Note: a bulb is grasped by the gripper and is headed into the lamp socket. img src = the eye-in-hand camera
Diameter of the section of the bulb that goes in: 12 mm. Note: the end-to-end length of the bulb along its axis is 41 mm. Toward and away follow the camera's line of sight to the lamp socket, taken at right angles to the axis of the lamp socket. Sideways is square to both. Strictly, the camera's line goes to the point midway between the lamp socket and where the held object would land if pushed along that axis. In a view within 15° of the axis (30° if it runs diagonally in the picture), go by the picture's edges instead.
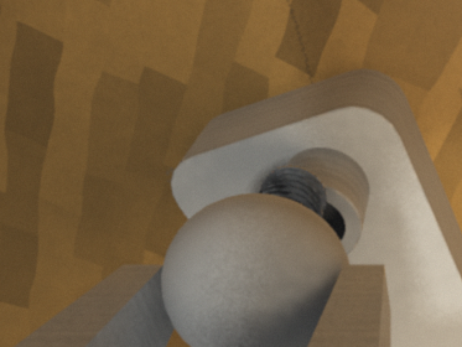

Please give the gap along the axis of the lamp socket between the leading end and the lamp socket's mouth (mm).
4.2 mm

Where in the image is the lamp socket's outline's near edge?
(323, 200)

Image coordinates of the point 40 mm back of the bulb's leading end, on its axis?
(240, 336)

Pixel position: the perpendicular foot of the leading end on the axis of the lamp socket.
(310, 236)

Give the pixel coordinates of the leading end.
(295, 192)

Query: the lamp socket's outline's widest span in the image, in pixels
64 px

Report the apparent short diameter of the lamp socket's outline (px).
50 px

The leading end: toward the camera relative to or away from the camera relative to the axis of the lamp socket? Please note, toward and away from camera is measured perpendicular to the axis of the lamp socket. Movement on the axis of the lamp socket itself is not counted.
Toward

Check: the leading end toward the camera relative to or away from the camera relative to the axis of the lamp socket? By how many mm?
Toward, 8.4 mm

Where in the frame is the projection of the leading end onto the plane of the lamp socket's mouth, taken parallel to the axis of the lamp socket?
(299, 181)
